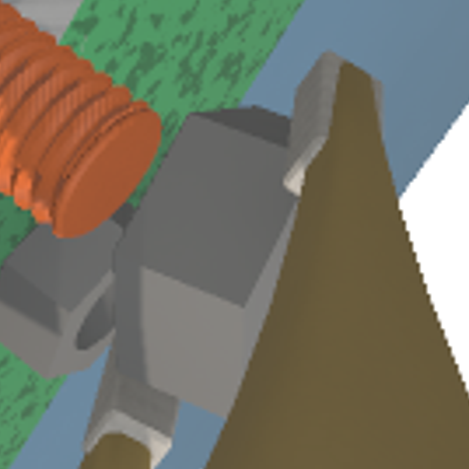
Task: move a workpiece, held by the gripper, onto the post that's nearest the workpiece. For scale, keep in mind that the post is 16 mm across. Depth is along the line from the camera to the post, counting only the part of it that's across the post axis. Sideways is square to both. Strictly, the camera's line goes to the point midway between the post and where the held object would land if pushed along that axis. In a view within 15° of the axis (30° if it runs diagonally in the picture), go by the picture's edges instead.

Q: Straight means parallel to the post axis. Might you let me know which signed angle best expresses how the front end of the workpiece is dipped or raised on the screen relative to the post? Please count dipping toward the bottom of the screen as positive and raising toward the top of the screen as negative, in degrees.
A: +14°
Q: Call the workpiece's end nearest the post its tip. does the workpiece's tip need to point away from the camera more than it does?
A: no
